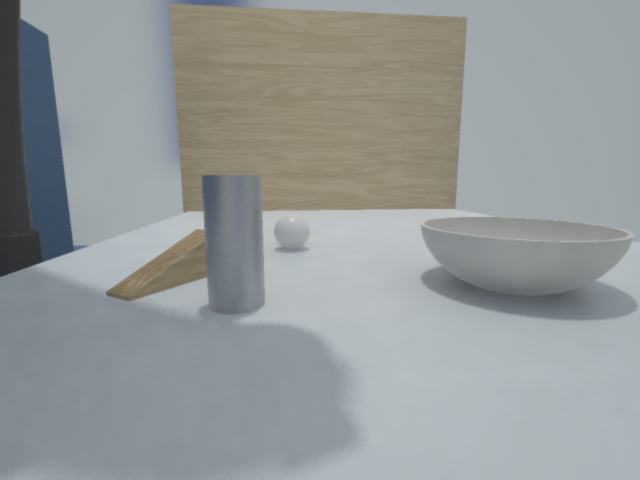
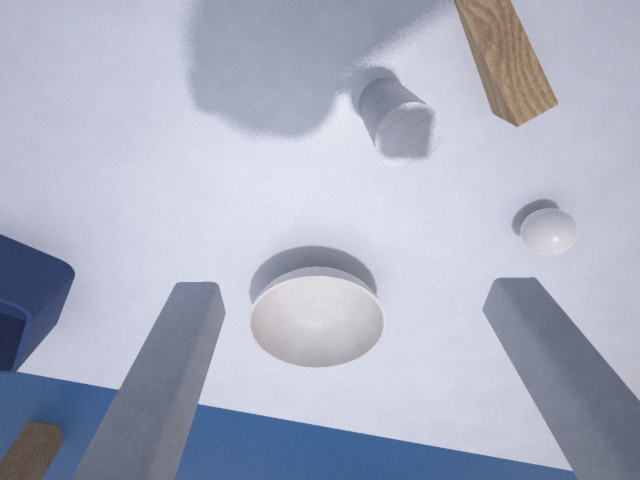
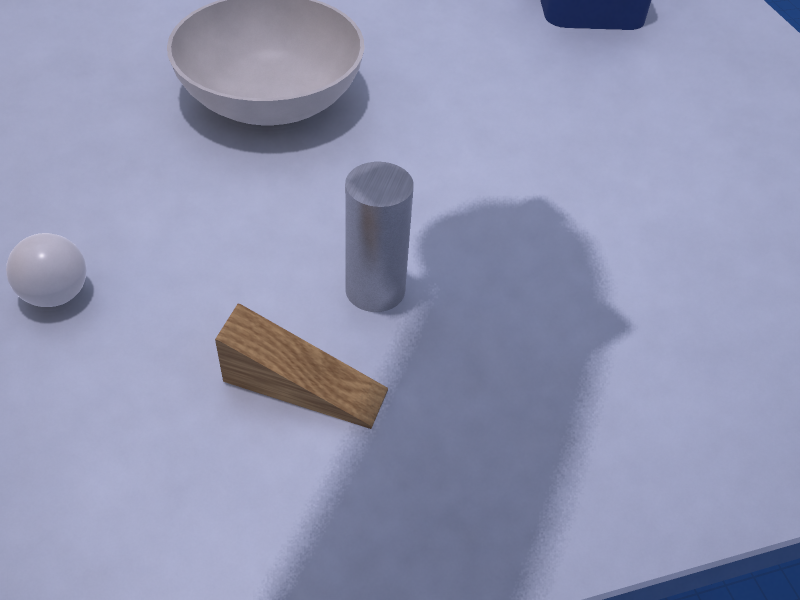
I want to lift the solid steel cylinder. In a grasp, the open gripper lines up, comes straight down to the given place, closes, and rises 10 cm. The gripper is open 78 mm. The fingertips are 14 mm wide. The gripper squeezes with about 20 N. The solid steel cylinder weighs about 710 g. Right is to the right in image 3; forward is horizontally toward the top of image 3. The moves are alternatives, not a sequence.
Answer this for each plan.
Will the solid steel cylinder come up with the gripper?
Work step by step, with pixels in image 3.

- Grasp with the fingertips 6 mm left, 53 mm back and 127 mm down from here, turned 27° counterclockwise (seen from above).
Open fingertips: [378, 279] and [438, 189]
Their height above the table: 68 mm
Way in: clear.
The fingers overlap it by 17 mm from their tips.
They only catch its edge, so the first finger pushes it aside.
Answer: No.

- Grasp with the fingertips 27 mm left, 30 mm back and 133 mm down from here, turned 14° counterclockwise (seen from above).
Open fingertips: [326, 246] and [414, 175]
Their height above the table: 62 mm
Way in: clear.
The fingers overlap it by 23 mm from their tips.
Width at the pads: 36 mm
Once gripped, the pads press on it head-on.
Weight: about 710 g
Center of mass: [377, 240], 6 mm horizontally from the middle of where it's gripped
The pads can hold that.
Answer: Yes.

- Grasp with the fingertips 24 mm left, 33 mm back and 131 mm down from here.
Open fingertips: [319, 239] and [431, 184]
Their height above the table: 64 mm
Way in: clear.
The fingers overlap it by 21 mm from their tips.
Width at the pads: 36 mm
Once gripped, the pads press on it head-on.
Weight: about 710 g
Center of mass: [377, 240], 1 mm horizontally from the middle of where it's gripped
The pads can hold that.
Answer: Yes.

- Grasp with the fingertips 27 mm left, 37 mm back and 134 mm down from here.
Open fingertips: [314, 248] and [425, 193]
Their height above the table: 61 mm
Way in: clear.
The fingers overlap it by 25 mm from their tips.
Width at the pads: 37 mm
Once gripped, the pads press on it head-on.
Weight: about 710 g
Center of mass: [377, 240], 0 mm horizontally from the middle of where it's gripped
The pads can hold that.
Answer: Yes.

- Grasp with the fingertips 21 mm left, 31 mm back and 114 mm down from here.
Open fingertips: [324, 213] and [438, 159]
Their height above the table: 81 mm
Way in: clear.
The fingers overlap it by 4 mm from their tips.
Width at the pads: 36 mm
Once gripped, the pads press on it head-on.
Weight: about 710 g
Center of mass: [377, 240], 1 mm horizontally from the middle of where it's gripped
The pads can hold that.
Answer: Yes.

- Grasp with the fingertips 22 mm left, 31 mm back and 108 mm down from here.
Open fingertips: [322, 204] and [437, 150]
Their height above the table: 88 mm
Way in: clear.
Between the pads: nothing. They close 2 mm short of it.
Answer: No.
